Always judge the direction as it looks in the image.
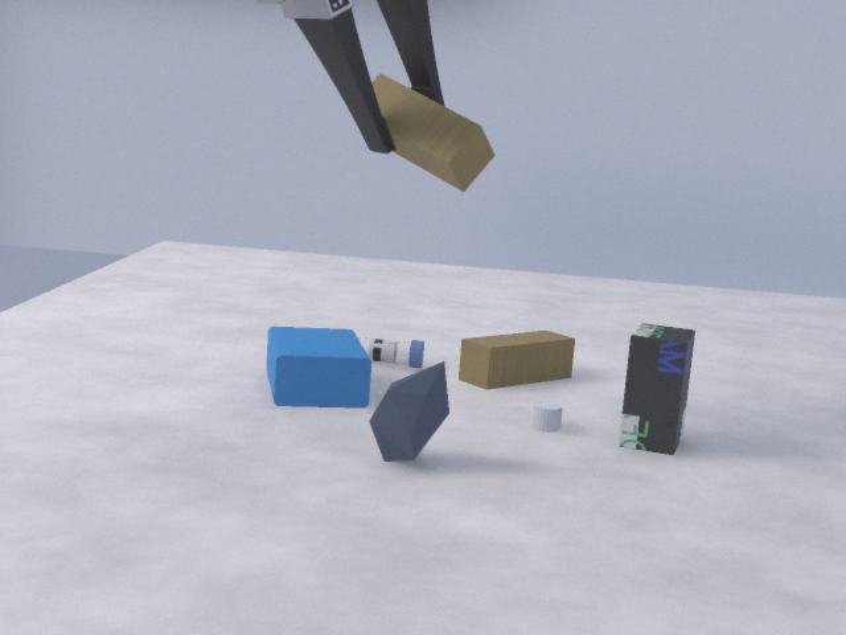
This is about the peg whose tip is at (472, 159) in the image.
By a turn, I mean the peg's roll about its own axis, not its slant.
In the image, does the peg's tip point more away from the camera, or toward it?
toward
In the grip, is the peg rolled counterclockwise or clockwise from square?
counterclockwise
